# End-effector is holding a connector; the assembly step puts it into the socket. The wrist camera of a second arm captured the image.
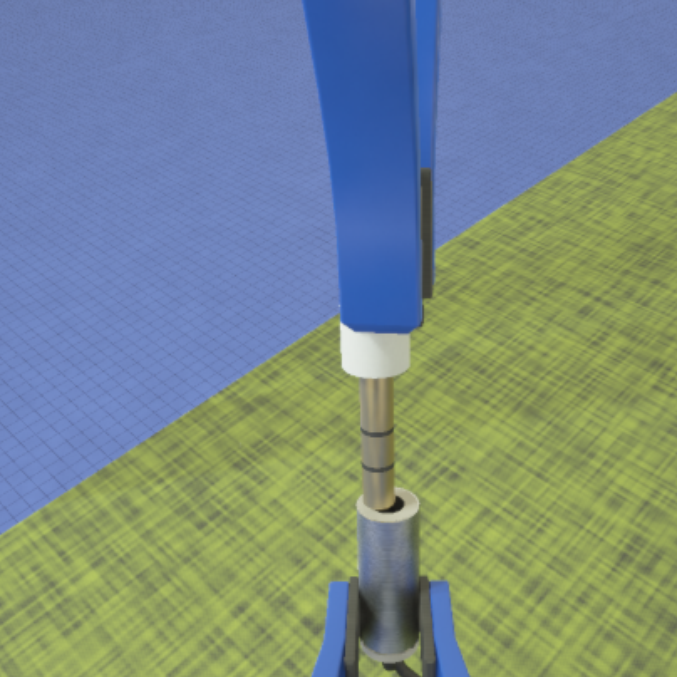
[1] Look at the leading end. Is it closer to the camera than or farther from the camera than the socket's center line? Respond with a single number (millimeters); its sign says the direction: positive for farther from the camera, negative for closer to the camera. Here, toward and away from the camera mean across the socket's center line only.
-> 0

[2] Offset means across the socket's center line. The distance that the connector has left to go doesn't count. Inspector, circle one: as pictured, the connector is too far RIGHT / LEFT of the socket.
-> Left

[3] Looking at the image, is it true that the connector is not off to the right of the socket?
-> Yes

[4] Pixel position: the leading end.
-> [379, 504]

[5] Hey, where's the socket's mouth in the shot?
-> [387, 504]

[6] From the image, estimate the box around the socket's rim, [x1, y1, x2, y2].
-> [370, 494, 404, 513]

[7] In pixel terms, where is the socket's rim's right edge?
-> [404, 503]

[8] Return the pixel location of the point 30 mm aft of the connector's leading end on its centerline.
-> [375, 363]

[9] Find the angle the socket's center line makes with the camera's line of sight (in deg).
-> 56 deg

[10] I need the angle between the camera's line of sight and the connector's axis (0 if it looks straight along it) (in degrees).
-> 56 deg

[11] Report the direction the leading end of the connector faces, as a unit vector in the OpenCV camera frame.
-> [0.02, 0.95, 0.32]

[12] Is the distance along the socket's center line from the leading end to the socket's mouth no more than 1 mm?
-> yes

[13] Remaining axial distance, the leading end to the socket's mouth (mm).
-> 0 mm

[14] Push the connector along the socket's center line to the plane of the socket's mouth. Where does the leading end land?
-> [379, 504]

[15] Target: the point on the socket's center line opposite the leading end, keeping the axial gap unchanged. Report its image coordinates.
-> [387, 503]
